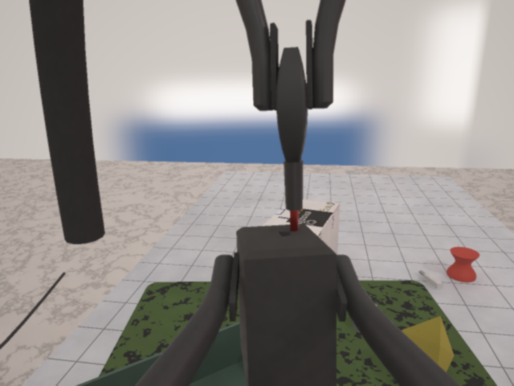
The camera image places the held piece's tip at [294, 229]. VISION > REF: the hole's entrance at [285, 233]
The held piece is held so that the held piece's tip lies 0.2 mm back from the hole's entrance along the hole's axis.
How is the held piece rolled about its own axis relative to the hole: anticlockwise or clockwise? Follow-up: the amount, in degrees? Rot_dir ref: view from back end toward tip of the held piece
Clockwise, 17 degrees
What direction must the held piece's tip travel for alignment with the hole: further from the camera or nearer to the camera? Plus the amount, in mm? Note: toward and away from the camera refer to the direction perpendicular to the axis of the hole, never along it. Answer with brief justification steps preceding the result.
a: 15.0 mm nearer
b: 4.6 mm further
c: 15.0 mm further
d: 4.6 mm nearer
Tip at [294, 229], hole at [285, 233]
Gap along the axis ≈ 0.2 mm
Pushed straight in, it lands at [294, 230]
Its miss has a component of 3.1 px further from the camera
Scale that way ≈ 0.67 px/mm
Offset = 3.1 / 0.67 = 4.6 mm
So: d
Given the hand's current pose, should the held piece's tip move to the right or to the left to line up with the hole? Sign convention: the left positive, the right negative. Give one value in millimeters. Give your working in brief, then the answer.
Tip at [294, 229], hole at [285, 233]
Gap along the axis ≈ 0.2 mm
Pushed straight in, it lands at [294, 230]
Its miss has a component of 9.3 px to the right
Scale that way ≈ 2.67 px/mm
Offset = 9.3 / 2.67 = 3.5 mm
So: +3.5
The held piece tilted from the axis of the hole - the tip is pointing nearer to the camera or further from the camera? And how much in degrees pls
0 degrees
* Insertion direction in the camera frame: [0.03, 0.99, 0.15]
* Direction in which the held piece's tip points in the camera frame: [0.03, 0.99, 0.15]
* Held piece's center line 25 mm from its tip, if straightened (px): [293, 164]
